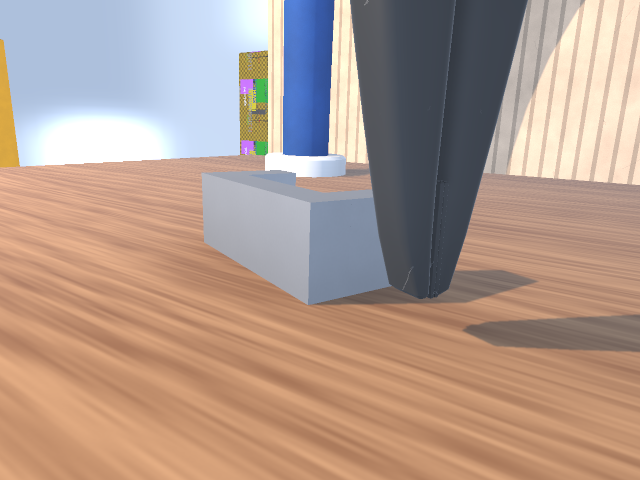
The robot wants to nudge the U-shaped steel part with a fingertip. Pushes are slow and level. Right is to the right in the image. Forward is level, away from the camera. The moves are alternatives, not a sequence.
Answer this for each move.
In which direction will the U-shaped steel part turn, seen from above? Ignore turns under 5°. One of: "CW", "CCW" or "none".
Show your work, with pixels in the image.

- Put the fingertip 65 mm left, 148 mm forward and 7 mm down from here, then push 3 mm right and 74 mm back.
Center of mass: [279, 223]
Path: [249, 209] to [228, 241]
Looking along the push, its line passes 21 mm right of the center of mass.
Pushing on the right turns it counterclockwise.
Answer: CCW

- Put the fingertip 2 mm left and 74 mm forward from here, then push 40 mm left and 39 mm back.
Center of mass: [279, 223]
Path: [374, 227] to [267, 250]
Looking along the push, its line passes 18 mm left of the center of mass.
Pushing on the left turns it clockwise.
Answer: CW

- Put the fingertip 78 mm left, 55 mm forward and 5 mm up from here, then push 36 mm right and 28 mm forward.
Center of mass: [279, 223]
Path: [176, 220] to [280, 209]
Looking along the push, its line passes 17 mm left of the center of mass.
Pushing on the left turns it clockwise.
Answer: CW

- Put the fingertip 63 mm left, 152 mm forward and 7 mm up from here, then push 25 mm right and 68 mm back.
Center of mass: [279, 223]
Path: [254, 183] to [291, 204]
Looking along the push, its line passes 11 mm left of the center of mass.
Pushing on the left turns it clockwise.
Answer: CW

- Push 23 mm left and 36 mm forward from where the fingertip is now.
Center of mass: [279, 223]
Path: [418, 291] to [324, 251]
The line of the push goes through the center of mass.
That leaves almost no lever to turn it.
Answer: none

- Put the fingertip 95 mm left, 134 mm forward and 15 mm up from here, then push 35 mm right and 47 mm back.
Center of mass: [279, 223]
Path: [188, 171] to [239, 184]
The line of the push goes through the center of mass.
That leaves almost no lever to turn it.
Answer: none

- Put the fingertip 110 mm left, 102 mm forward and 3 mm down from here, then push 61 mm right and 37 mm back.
Center of mass: [279, 223]
Path: [139, 215] to [259, 238]
Looking along the push, its line passes 2 mm right of the center of mass.
The fingertip meets that side 66° from head-on, so it slides along it, and the force ends up left of the center of mass.
That turns it clockwise.
Answer: CW

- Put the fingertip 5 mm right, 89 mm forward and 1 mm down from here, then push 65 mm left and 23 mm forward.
Center of mass: [279, 223]
Path: [388, 223] to [248, 210]
Looking along the push, its line passes 41 mm right of the center of mass.
Pushing on the right turns it counterclockwise.
Answer: CCW
